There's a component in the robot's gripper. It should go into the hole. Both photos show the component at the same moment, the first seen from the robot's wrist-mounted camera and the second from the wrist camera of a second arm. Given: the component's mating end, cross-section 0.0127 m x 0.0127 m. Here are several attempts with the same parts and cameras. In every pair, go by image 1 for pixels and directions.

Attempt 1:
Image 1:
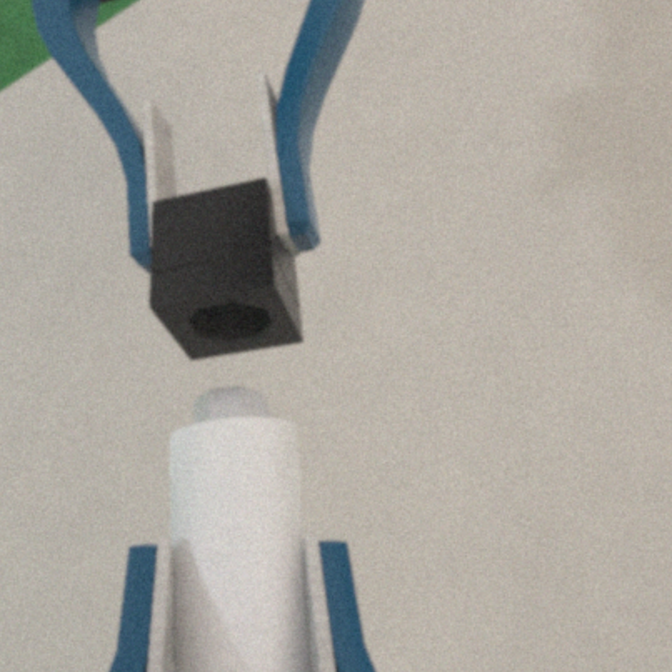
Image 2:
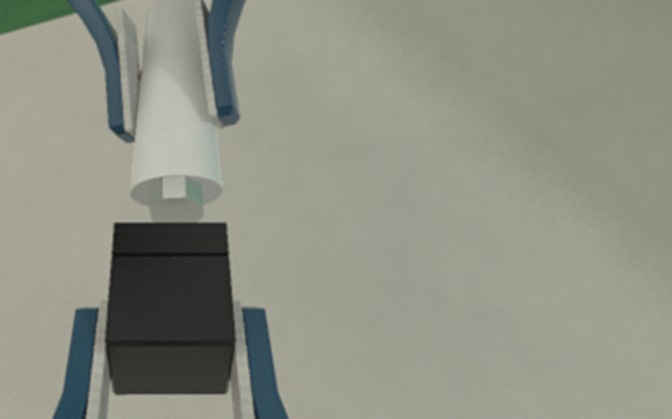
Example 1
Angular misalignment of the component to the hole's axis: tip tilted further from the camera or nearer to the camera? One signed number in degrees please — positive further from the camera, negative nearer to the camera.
0

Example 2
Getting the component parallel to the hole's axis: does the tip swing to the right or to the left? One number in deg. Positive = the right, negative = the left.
0

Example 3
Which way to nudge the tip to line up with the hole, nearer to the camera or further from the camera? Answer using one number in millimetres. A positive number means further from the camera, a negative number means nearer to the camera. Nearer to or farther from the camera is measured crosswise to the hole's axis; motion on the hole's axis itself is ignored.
-4.5

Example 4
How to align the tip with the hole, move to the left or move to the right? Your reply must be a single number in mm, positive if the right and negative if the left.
0.2

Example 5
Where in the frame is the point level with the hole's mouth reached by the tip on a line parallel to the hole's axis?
(229, 337)

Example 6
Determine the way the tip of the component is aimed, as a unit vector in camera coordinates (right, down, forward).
[-0.03, -0.79, 0.61]

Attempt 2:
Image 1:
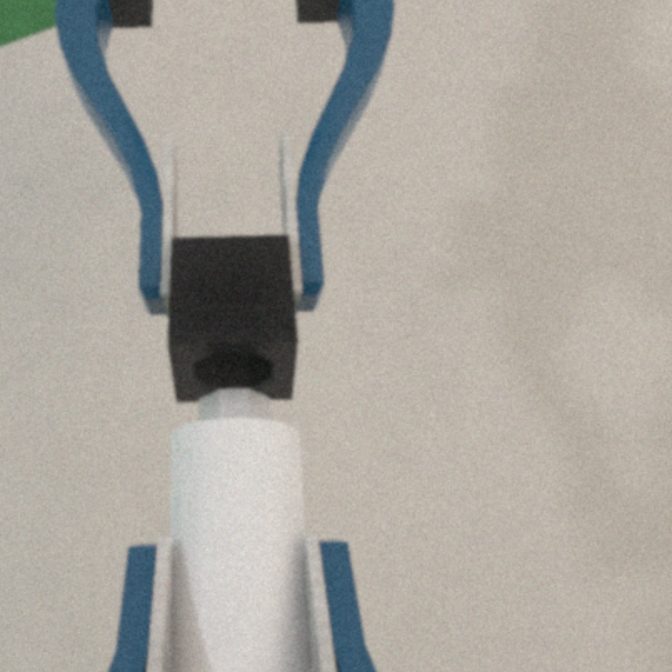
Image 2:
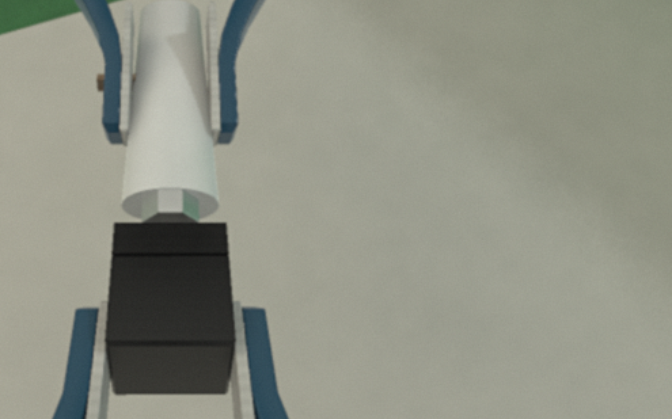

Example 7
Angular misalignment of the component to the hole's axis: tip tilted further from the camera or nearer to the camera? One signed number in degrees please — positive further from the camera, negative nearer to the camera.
0

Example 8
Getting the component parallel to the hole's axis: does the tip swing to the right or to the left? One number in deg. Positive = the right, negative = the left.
0

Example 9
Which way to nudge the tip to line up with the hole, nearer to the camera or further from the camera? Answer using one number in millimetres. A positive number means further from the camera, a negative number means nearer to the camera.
0.0

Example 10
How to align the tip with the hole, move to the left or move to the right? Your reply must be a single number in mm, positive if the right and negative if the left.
0.0

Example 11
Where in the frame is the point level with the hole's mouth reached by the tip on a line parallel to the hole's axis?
(233, 373)

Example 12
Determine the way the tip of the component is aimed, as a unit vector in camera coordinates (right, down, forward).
[-0.01, -0.76, 0.65]

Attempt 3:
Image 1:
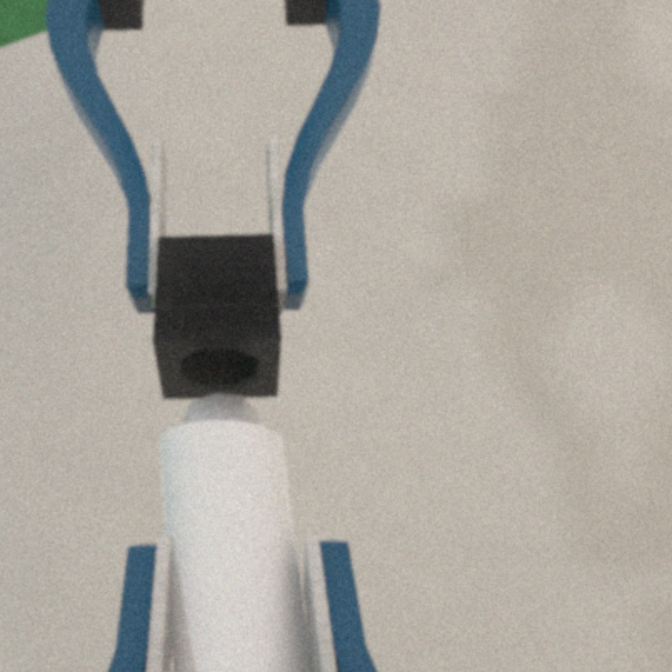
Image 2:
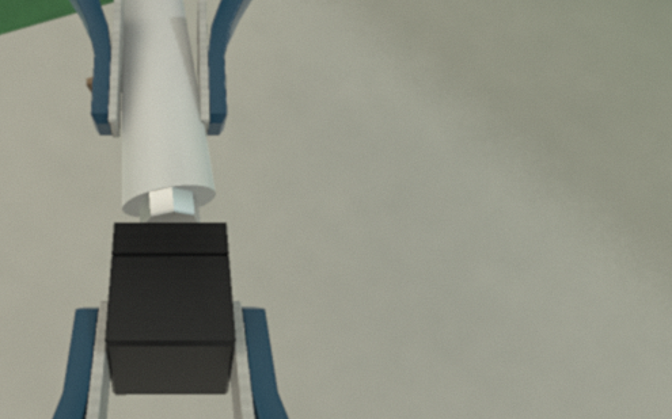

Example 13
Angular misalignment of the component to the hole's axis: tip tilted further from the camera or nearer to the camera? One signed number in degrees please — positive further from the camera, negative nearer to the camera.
7

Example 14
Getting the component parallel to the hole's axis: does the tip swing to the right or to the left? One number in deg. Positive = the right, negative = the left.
4

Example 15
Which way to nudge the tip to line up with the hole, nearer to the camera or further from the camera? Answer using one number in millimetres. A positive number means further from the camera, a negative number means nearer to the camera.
-1.6

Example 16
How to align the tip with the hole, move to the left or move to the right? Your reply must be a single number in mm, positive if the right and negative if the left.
0.0

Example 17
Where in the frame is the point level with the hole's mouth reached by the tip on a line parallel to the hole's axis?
(218, 375)

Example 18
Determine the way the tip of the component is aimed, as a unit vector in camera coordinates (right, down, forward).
[-0.09, -0.67, 0.74]

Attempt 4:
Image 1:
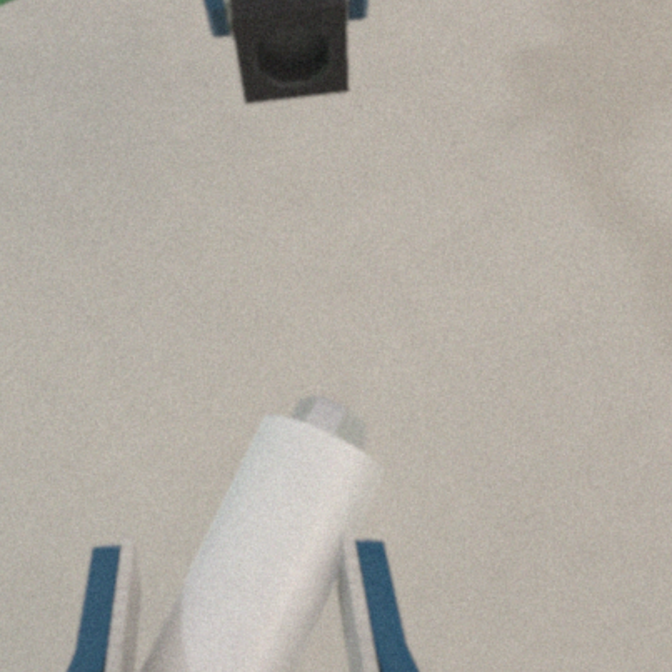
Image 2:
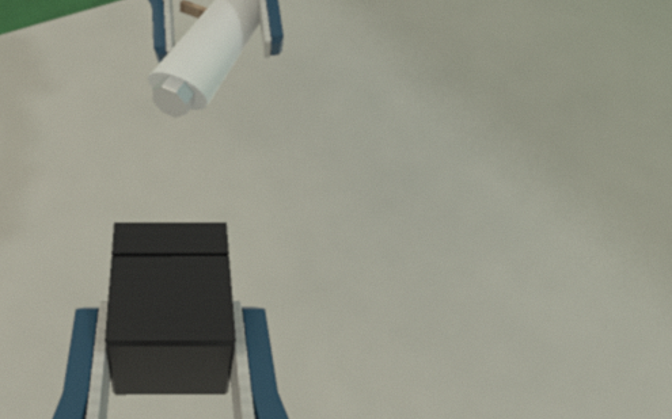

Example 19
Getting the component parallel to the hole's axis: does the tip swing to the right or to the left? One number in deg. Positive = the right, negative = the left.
-29

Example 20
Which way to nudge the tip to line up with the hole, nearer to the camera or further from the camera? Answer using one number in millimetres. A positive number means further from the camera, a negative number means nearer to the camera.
-25.3

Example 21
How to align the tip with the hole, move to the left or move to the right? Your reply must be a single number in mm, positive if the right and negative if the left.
-0.2

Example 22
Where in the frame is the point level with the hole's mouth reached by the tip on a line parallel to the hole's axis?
(303, 141)

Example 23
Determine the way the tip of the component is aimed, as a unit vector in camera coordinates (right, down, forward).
[0.47, -0.70, 0.53]

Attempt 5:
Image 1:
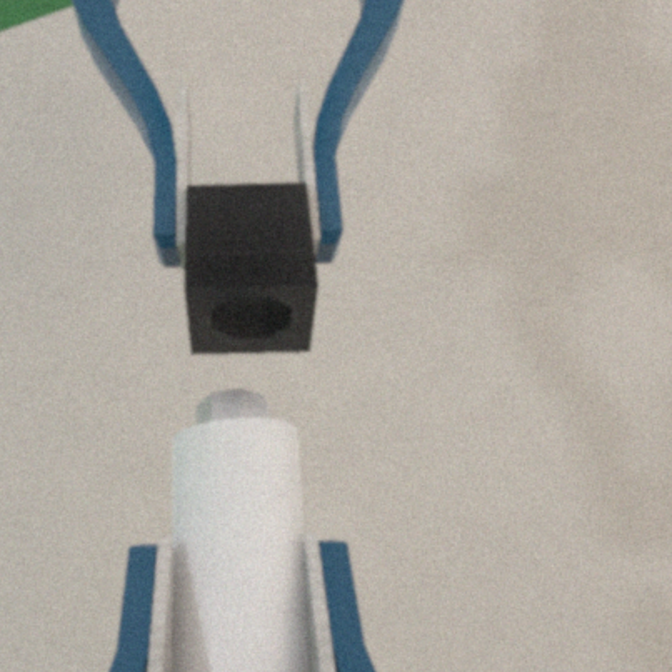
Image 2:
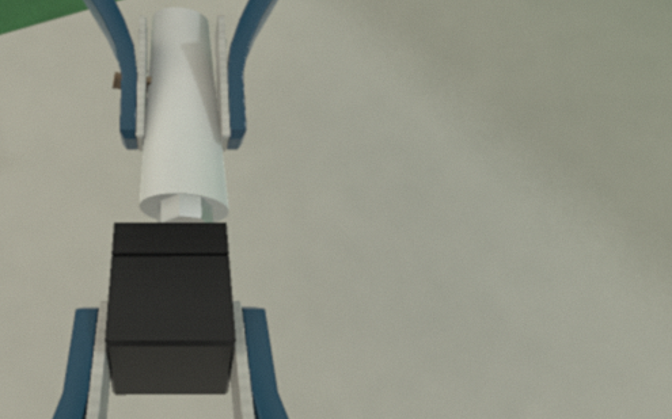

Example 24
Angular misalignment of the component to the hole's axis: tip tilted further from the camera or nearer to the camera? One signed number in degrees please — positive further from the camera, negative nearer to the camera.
2

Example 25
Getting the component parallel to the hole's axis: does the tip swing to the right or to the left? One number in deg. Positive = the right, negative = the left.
0

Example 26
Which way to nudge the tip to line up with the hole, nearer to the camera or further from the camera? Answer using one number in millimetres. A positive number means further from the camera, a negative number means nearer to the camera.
-9.8

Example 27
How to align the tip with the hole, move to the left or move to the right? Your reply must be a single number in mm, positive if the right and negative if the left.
3.6

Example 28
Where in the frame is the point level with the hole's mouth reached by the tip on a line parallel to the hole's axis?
(232, 349)

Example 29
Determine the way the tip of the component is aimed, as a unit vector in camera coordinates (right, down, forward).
[-0.01, -0.74, 0.68]

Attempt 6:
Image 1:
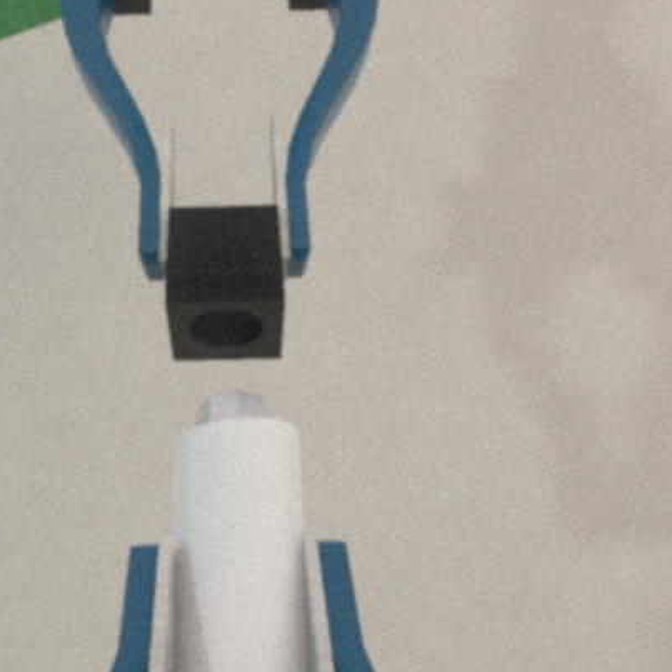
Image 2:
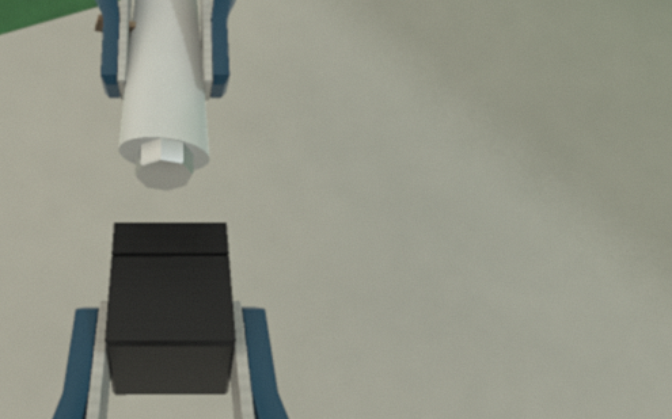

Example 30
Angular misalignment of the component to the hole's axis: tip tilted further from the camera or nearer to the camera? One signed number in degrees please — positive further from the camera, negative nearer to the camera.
4

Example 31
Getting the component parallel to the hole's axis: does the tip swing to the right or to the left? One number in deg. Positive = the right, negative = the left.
0

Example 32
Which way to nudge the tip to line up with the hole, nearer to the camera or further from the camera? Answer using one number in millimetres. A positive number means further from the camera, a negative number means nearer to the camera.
3.1

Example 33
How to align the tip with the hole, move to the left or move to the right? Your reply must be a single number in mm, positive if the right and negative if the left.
-1.4

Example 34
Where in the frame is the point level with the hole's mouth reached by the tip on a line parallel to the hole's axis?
(233, 324)

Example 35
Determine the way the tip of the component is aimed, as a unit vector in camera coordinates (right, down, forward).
[-0.01, -0.71, 0.70]
